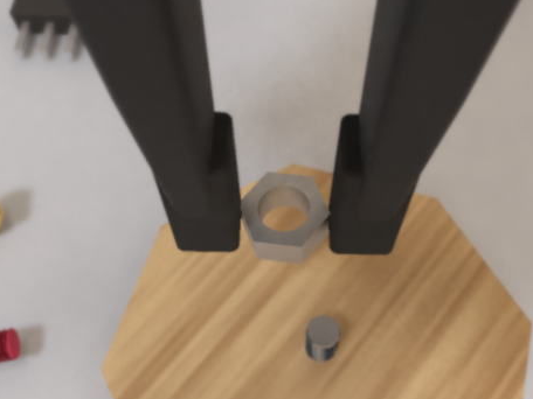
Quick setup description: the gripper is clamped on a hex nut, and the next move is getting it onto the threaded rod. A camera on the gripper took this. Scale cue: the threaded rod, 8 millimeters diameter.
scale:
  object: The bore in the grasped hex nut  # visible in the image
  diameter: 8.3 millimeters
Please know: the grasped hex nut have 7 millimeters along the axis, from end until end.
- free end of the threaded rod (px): [323, 331]
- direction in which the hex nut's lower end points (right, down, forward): [0.06, 0.46, 0.88]
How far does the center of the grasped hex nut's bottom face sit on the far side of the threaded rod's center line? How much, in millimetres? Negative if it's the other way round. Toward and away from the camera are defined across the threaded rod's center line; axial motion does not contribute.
+3.0
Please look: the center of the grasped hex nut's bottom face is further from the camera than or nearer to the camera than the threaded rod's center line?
further
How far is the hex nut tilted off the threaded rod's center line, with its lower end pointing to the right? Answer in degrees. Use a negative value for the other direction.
+2
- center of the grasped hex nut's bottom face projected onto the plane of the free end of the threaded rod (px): [286, 315]
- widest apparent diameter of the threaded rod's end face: 34 px
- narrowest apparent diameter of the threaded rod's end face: 32 px
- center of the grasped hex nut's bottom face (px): [285, 227]
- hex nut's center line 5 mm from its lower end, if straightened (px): [285, 213]
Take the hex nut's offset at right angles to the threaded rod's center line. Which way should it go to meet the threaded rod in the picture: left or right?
Right
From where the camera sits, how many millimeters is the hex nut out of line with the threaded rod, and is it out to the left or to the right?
8.7 mm, to the left
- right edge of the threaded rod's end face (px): [340, 332]
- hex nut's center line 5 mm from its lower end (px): [284, 213]
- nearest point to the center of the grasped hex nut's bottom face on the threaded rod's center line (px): [336, 247]
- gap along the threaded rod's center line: 44.5 mm
